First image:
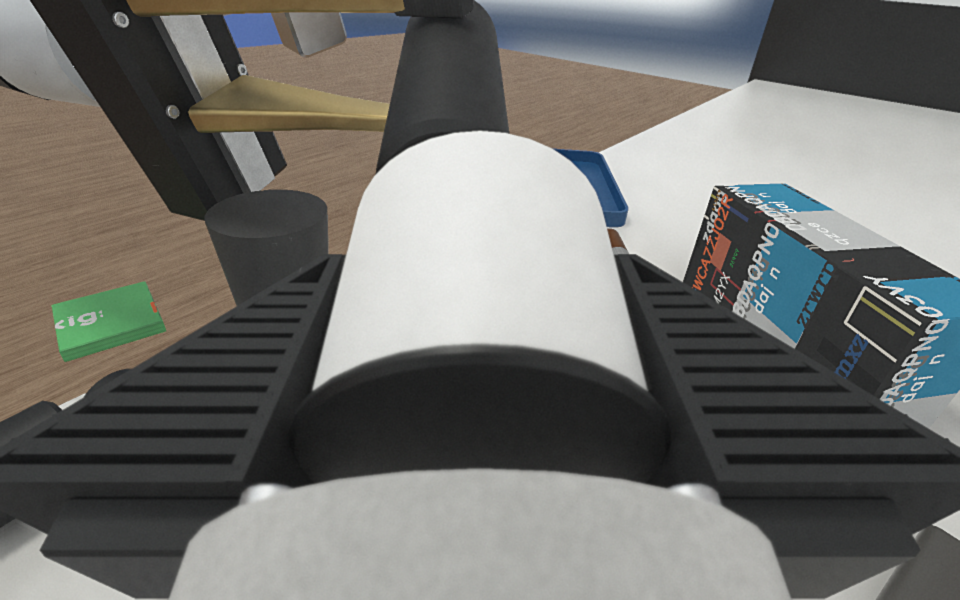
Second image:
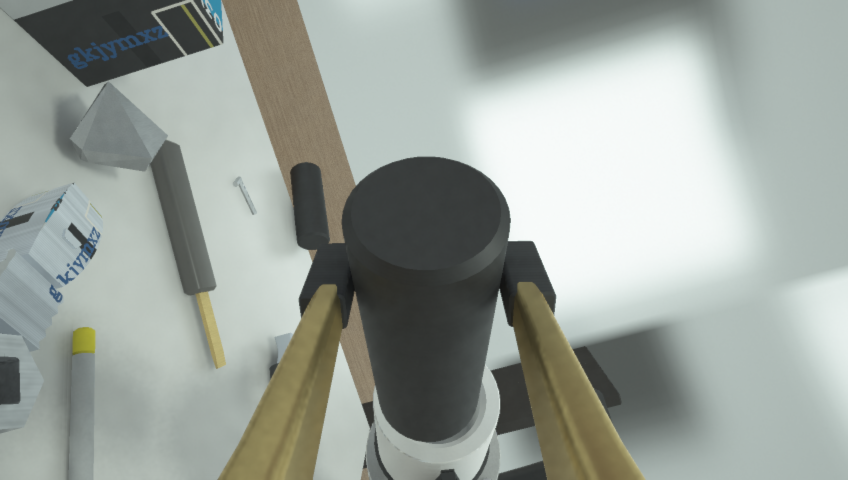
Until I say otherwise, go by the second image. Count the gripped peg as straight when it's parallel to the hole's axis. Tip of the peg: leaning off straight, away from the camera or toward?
Away
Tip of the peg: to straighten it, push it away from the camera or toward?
Toward
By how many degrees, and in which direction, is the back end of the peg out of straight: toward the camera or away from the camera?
2°, toward the camera
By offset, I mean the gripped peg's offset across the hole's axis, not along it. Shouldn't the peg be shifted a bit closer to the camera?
No
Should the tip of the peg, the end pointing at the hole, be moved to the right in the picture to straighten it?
No
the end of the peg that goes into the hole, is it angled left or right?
right
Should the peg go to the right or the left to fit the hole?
It should go to the right.
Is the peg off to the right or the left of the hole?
It's off to the left.
